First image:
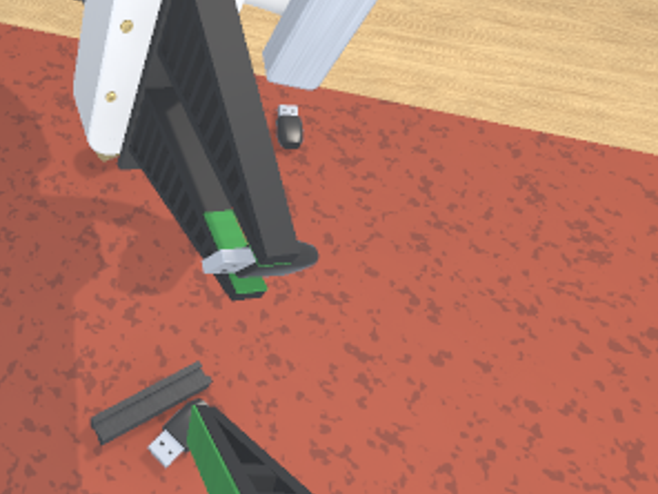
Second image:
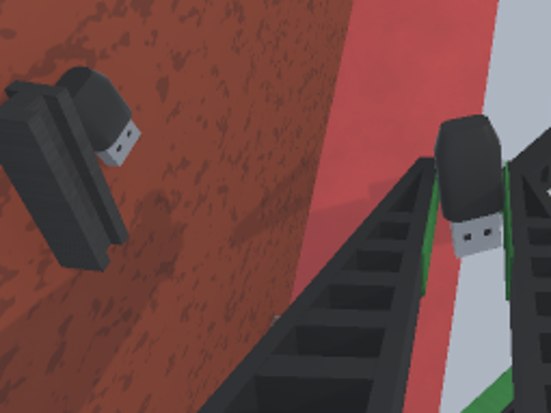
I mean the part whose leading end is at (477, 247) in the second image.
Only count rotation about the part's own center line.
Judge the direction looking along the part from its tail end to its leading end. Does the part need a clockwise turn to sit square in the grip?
Yes
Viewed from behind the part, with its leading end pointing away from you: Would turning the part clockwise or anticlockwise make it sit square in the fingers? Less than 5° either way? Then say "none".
Clockwise
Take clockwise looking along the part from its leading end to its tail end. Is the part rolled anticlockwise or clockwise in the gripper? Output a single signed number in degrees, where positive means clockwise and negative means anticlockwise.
15
